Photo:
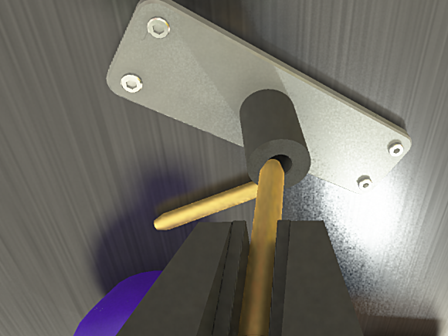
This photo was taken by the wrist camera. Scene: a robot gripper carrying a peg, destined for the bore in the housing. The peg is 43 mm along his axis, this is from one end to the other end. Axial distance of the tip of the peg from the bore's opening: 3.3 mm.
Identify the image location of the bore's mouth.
[279, 165]
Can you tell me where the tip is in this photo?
[272, 164]
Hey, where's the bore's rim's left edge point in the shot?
[266, 168]
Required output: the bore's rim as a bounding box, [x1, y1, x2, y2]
[266, 155, 292, 175]
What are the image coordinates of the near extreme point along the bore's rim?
[277, 155]
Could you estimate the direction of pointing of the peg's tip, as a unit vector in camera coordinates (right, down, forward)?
[-0.03, -0.65, 0.76]
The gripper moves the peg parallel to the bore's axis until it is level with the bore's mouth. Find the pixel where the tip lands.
[271, 156]
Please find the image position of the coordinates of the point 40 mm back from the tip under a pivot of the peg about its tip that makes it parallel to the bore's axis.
[306, 322]
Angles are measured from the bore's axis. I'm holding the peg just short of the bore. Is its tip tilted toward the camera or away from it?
Away from the camera.
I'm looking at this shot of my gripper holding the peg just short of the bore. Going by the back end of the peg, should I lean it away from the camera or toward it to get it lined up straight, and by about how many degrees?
Away from the camera, 2°
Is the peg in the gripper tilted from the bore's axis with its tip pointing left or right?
right
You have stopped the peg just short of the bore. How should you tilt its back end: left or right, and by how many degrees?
Right, 11°
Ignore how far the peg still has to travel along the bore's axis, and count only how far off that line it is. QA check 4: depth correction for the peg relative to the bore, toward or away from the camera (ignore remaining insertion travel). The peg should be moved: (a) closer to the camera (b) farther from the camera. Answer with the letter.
b
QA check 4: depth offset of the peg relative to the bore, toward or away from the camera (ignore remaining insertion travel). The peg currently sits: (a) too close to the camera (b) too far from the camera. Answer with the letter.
a
